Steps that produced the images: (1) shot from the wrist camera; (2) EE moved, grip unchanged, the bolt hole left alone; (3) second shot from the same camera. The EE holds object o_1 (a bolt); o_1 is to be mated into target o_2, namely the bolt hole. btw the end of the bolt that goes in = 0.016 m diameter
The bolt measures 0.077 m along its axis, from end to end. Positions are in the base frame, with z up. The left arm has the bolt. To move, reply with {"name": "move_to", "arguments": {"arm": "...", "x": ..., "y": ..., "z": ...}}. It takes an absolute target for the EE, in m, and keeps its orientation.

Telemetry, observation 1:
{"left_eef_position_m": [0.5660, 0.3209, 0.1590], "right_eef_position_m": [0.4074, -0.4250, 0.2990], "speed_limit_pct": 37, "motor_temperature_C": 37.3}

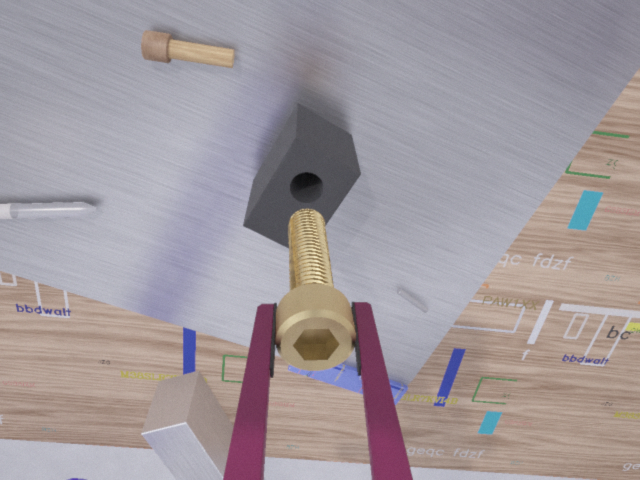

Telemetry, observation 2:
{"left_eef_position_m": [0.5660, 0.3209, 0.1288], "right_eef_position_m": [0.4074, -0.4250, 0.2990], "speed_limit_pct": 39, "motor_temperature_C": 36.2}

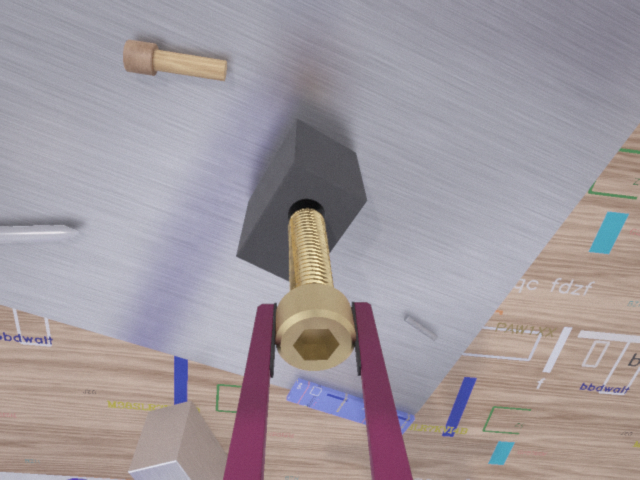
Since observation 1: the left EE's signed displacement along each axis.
[0.0000, 0.0000, -0.0302]
